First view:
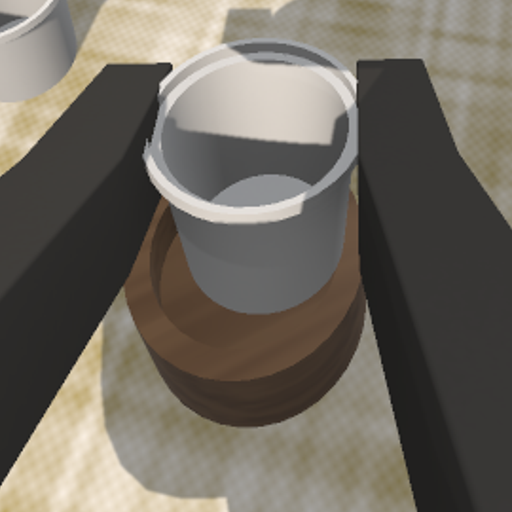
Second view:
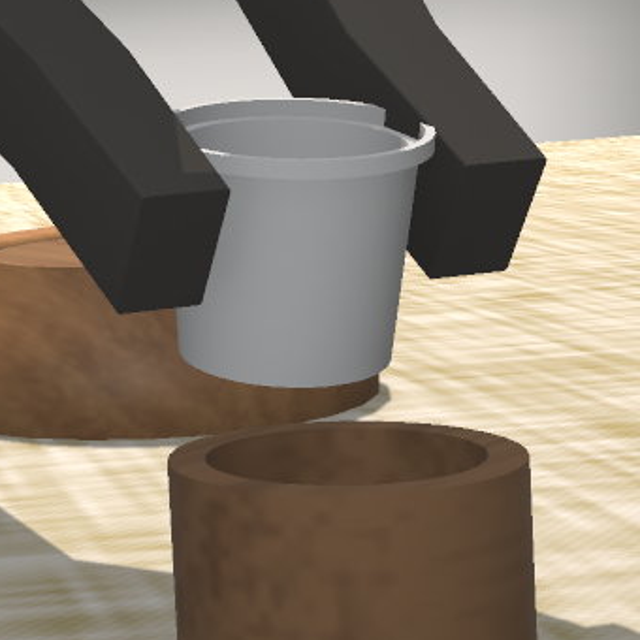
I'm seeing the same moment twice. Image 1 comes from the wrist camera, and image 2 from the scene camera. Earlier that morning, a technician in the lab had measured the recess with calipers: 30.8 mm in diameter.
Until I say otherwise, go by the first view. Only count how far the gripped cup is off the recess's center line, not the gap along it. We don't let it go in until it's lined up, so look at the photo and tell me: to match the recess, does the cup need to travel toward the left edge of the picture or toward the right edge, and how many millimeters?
Toward the left edge, 3.3 mm

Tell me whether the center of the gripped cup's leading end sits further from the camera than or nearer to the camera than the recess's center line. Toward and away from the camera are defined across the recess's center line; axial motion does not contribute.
nearer

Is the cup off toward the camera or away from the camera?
toward the camera

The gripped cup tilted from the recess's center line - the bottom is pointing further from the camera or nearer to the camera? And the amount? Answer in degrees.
10° nearer

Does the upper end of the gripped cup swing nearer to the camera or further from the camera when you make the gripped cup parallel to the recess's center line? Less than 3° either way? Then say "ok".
nearer

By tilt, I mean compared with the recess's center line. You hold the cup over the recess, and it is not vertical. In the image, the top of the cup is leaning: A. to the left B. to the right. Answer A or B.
B
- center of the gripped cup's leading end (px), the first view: (266, 238)
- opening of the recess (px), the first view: (245, 245)
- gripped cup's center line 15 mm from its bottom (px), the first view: (259, 171)
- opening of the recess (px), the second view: (344, 454)
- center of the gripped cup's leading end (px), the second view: (283, 351)
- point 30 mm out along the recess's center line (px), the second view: (331, 190)
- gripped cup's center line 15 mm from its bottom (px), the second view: (288, 225)
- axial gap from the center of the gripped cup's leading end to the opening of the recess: 11.8 mm
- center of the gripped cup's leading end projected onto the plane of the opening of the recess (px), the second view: (288, 453)
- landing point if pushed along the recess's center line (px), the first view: (272, 271)
